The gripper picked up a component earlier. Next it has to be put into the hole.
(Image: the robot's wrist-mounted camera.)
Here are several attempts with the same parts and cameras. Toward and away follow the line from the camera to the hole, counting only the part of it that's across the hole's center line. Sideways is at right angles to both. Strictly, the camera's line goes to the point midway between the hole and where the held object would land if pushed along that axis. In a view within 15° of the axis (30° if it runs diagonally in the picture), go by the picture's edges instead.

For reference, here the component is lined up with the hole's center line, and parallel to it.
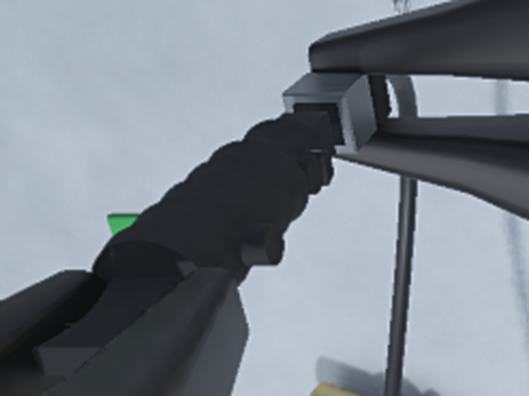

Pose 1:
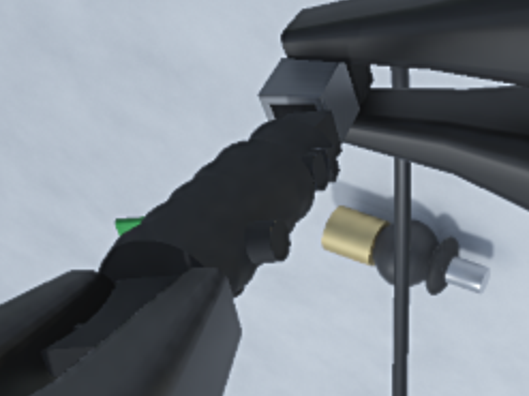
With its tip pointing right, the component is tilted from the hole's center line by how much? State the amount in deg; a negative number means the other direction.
8.0

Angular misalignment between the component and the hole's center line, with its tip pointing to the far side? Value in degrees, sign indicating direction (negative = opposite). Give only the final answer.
12.9

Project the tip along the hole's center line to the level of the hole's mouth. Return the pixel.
(318, 127)

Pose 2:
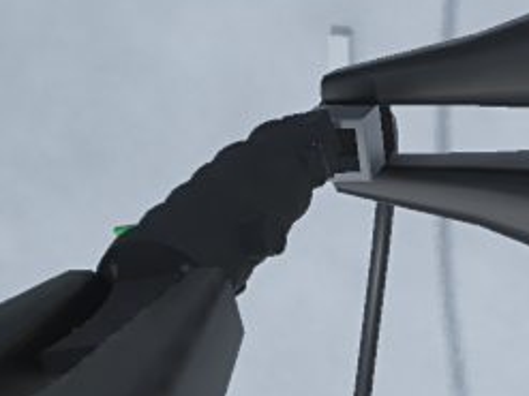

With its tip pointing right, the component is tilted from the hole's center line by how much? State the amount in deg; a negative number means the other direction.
6.1

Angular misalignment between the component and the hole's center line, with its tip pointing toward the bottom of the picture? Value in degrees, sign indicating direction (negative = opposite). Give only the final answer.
-7.2

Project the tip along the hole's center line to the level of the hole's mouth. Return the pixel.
(315, 130)
